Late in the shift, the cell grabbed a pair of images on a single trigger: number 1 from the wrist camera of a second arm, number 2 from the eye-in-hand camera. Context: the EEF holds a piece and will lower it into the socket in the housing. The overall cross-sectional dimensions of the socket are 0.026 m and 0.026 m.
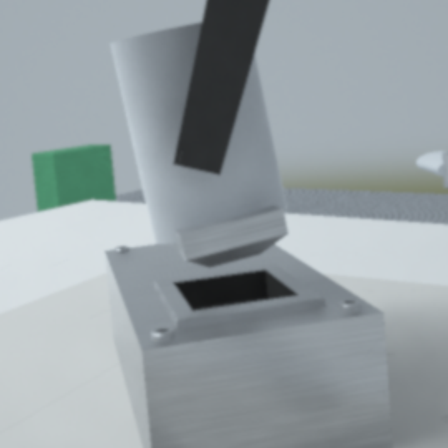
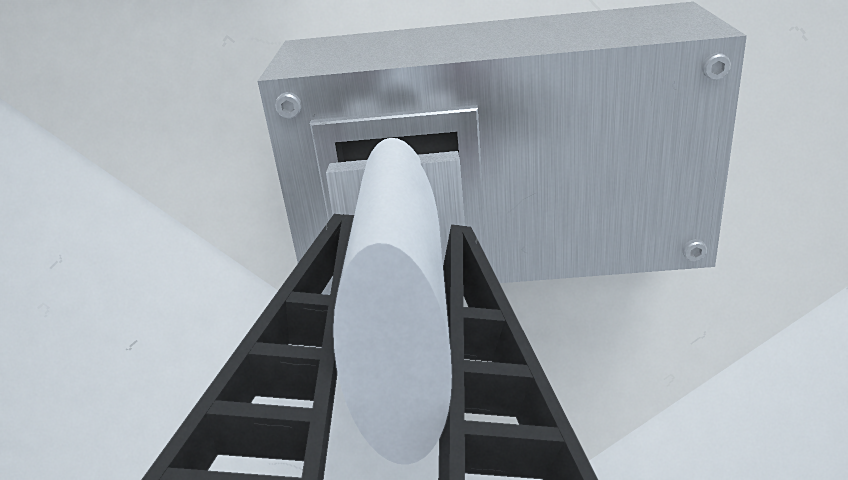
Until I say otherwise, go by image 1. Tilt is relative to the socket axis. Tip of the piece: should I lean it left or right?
Left.
